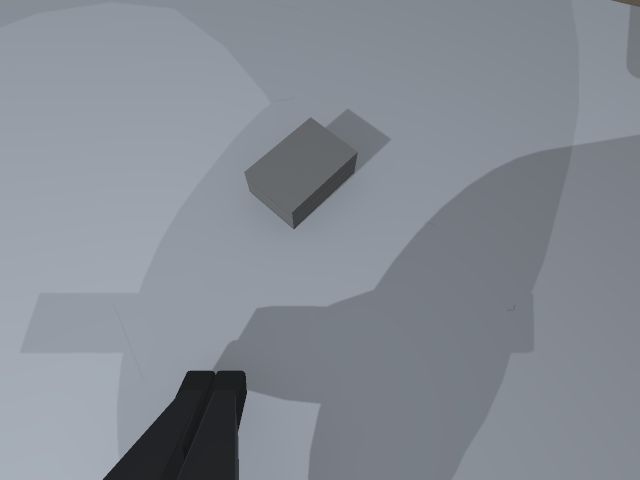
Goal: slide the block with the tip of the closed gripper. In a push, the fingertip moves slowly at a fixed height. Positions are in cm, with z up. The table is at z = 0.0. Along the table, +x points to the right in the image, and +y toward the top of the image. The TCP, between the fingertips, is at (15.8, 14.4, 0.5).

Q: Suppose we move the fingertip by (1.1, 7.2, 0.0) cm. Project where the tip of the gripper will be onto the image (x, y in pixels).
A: (270, 173)

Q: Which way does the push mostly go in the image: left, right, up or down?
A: up

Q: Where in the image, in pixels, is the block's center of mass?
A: (302, 172)

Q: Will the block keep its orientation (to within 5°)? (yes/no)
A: no
